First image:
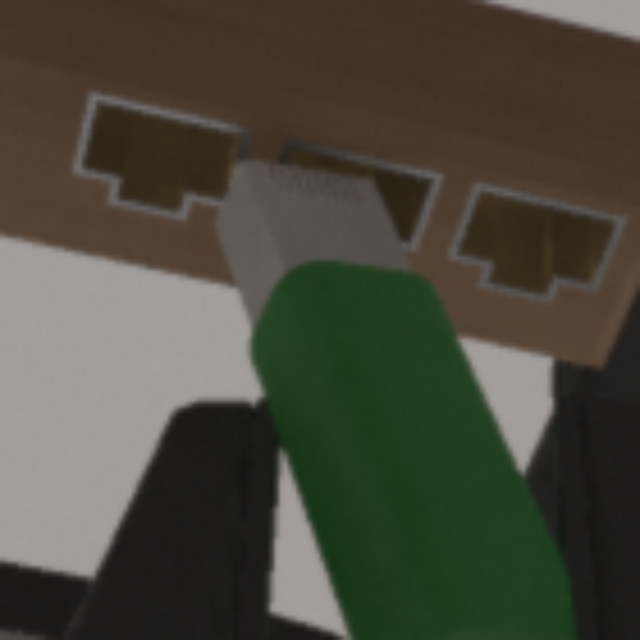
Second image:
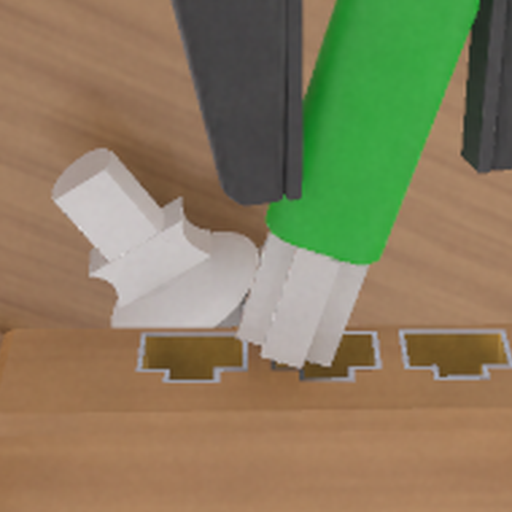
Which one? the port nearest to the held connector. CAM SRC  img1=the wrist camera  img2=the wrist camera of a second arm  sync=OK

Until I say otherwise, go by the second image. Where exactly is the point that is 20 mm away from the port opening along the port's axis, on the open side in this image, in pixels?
(327, 204)
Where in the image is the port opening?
(324, 350)
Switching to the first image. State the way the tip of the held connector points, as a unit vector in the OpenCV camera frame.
[-0.30, -0.63, 0.72]
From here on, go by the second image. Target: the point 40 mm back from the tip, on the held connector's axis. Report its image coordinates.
(397, 27)
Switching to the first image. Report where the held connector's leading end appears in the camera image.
(293, 199)
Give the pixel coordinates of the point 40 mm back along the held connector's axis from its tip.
(438, 556)
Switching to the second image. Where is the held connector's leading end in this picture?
(285, 339)
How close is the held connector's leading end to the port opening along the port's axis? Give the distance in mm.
1.9 mm
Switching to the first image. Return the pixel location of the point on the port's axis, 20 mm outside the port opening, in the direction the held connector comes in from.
(345, 353)
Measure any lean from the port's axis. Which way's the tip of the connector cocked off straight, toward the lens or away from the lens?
Toward
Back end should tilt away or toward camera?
toward
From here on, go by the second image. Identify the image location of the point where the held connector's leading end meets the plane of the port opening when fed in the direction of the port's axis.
(285, 352)
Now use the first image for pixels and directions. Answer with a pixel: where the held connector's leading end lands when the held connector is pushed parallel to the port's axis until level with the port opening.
(294, 186)
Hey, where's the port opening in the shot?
(352, 195)
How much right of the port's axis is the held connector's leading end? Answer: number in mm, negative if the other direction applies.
-4.8
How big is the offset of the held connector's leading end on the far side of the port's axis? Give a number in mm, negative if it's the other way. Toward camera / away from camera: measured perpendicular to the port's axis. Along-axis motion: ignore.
-0.6
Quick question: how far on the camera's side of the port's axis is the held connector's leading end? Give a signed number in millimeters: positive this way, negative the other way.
0.6
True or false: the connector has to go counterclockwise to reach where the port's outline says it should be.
True.
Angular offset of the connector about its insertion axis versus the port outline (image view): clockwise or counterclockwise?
clockwise
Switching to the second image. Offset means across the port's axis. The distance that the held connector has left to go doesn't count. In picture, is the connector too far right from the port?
No
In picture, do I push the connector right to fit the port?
Yes
